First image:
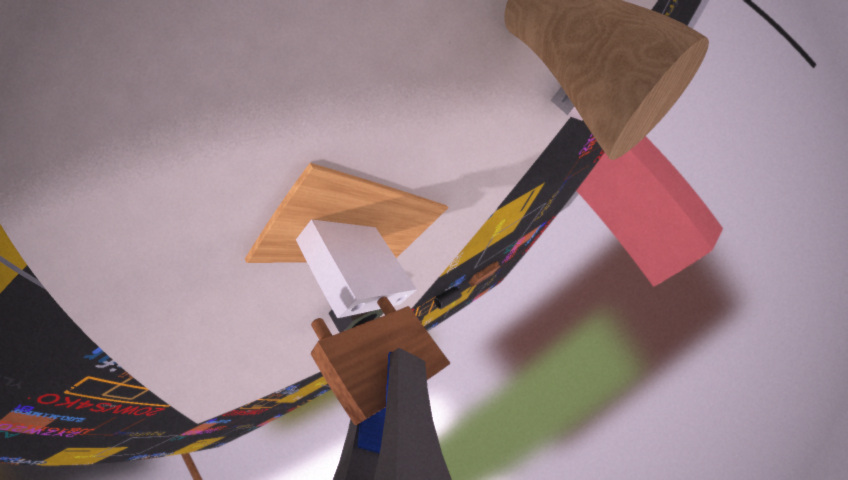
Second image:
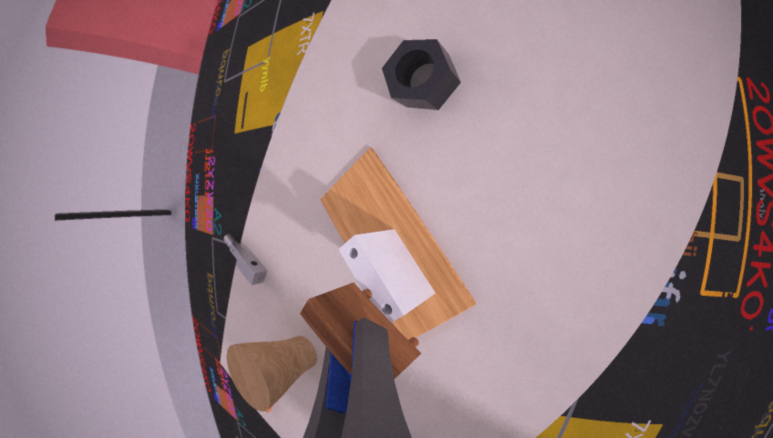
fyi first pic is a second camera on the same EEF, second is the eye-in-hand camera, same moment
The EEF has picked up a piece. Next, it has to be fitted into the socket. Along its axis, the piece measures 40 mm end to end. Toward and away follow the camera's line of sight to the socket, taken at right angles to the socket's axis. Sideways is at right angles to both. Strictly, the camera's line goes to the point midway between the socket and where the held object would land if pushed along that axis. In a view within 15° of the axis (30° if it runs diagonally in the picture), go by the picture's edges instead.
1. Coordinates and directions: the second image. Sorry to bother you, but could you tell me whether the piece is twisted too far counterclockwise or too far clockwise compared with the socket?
Counterclockwise
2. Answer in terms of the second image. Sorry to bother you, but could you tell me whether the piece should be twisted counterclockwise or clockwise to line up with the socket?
Clockwise
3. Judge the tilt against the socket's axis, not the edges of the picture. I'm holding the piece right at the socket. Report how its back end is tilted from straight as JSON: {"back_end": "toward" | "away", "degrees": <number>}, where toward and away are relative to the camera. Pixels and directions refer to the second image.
{"back_end": "away", "degrees": 2}
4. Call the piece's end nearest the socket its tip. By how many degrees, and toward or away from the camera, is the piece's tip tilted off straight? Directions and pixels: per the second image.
2 degrees, toward the camera.
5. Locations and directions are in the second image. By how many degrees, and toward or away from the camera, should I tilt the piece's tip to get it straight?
2 degrees, away from the camera.
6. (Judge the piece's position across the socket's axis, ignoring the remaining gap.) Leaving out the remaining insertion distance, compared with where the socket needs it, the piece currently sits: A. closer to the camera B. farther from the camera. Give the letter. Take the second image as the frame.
A
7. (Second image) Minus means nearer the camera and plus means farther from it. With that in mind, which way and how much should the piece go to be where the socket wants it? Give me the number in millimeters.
+2 mm
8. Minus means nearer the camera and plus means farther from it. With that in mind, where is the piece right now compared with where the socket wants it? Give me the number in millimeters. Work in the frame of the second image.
-2 mm
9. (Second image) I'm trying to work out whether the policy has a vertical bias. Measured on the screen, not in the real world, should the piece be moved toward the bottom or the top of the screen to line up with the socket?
Top
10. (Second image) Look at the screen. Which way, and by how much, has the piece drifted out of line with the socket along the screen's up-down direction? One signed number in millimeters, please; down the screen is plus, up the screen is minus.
+21 mm
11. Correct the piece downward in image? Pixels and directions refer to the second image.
No
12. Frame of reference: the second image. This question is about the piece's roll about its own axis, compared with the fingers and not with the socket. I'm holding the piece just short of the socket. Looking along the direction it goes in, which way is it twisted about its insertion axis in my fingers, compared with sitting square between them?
Counterclockwise
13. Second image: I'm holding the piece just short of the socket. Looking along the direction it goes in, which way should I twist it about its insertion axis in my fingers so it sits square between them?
Clockwise
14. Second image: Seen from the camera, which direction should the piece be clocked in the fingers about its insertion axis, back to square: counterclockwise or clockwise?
clockwise
